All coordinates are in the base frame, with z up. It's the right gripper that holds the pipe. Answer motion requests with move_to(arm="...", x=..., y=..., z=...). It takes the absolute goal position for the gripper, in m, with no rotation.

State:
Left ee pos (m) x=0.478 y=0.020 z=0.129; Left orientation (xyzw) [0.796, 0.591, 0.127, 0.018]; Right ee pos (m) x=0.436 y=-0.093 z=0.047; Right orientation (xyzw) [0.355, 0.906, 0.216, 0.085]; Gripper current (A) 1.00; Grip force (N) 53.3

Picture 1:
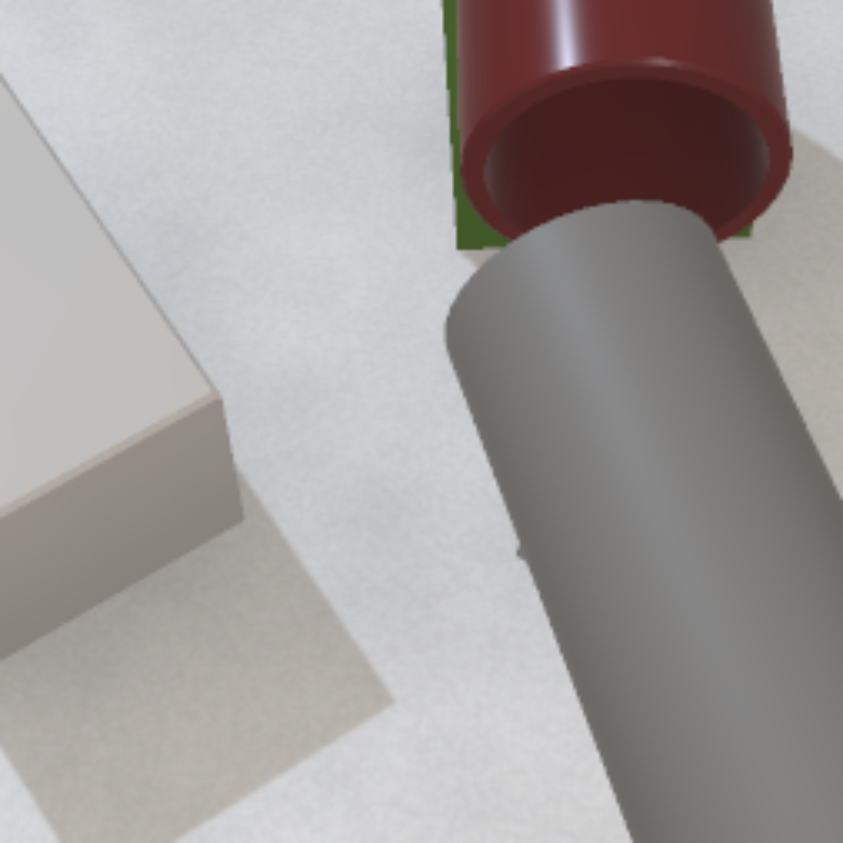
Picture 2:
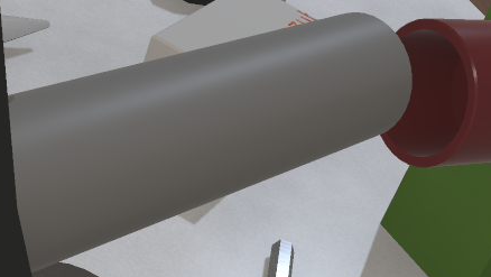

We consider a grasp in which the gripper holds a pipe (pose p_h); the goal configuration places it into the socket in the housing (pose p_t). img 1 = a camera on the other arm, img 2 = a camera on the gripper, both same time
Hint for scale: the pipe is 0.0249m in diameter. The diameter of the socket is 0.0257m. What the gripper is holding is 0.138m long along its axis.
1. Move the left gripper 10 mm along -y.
move_to(arm="left", x=0.478, y=0.010, z=0.129)
